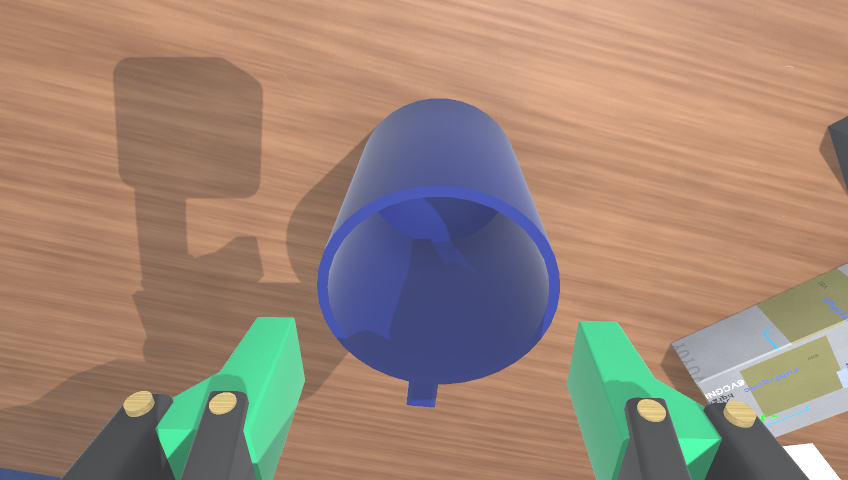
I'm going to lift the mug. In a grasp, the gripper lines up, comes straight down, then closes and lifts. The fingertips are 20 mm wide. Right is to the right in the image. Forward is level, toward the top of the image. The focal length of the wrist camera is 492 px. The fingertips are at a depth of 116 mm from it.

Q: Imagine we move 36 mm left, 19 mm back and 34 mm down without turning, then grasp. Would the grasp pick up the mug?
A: No.
